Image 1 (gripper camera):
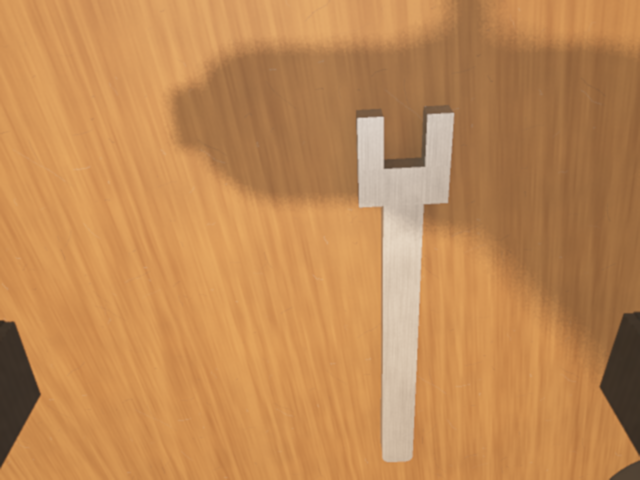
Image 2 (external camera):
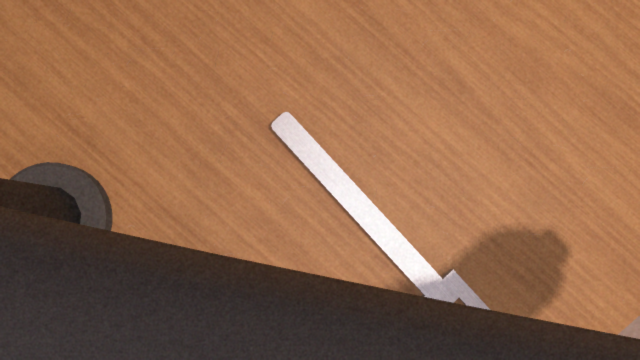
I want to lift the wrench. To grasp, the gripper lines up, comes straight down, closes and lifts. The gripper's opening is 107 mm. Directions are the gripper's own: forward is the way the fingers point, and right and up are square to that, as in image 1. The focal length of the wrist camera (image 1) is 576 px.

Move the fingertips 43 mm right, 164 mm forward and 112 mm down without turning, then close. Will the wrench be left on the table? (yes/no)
no
